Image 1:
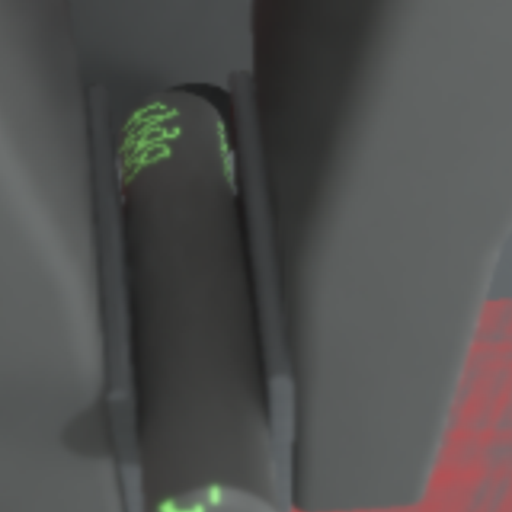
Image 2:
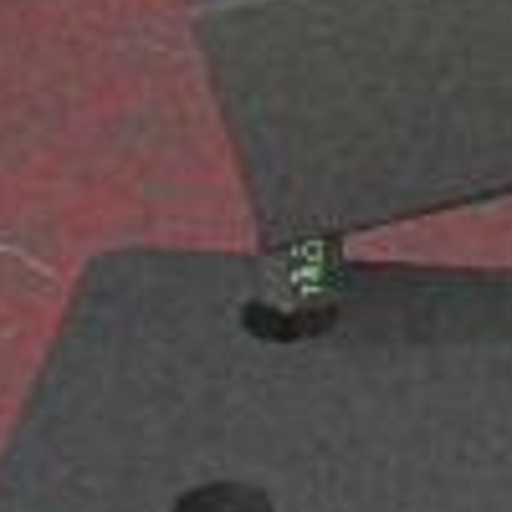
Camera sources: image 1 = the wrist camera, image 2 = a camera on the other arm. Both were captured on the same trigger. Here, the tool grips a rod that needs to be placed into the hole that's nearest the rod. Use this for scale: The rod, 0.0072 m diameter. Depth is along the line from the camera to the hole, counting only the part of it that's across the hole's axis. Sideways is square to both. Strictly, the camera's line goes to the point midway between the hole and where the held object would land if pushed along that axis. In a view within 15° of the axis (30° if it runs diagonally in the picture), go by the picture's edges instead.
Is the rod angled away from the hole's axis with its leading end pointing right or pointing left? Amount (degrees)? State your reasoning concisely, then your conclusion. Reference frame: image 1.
Leading end at (171, 130)
30 mm back along its center line: (201, 418)
If it were straight, that would be at (307, 433)
The difference has a component of 89.5 px left
At about 17.73 px/mm, that's 89.5 / 17.73 = 5.0 mm
Its rear end leans asin(5.0 / 30) = 10° that way, so its leading end points right
Answer: 10° right
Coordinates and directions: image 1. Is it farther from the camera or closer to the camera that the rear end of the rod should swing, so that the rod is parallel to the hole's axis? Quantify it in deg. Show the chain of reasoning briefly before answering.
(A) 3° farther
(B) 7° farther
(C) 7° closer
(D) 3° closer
If it were straight, the rod would be seen about 39° from end-on
It's seen about 32° from end-on
Its rear end leans 39 - 32 = 7° closer to the camera, so its leading end points farther from the camera
Answer: B
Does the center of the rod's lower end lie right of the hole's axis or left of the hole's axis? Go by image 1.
left
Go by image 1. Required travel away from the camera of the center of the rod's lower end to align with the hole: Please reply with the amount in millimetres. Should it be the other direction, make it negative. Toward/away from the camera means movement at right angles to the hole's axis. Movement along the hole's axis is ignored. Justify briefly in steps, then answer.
Image 1: leading end at (171, 130), hole at (187, 130)
Image 2: leading end at (297, 299), hole at (287, 315)
Let g be the gap along the axis, d the offset away from image 1's camera, and s the offset to the right in image 1
s ≈ -1.0 mm
In image 1 it looks -0.4 mm out along the axis: 0.63 g + 0.78 d = -0.4
In image 2 it looks 1.3 mm out along the axis: 0.84 g - 0.12 d - 0.53 s = 1.3
Solving: g = 0.8 mm, d = -1.1 mm
Answer: 1.1
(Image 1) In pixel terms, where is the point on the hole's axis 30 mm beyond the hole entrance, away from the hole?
(324, 429)
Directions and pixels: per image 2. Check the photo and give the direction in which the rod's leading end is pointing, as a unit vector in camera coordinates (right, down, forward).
[-0.06, 0.93, 0.36]
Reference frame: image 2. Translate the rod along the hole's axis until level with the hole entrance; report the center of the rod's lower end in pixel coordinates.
(297, 307)
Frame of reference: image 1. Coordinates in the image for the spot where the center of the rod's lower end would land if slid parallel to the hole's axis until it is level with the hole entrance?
(168, 124)
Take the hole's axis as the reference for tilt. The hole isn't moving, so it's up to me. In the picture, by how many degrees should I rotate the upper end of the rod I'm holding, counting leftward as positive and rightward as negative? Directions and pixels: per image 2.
5°
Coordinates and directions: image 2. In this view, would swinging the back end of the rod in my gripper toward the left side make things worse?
No
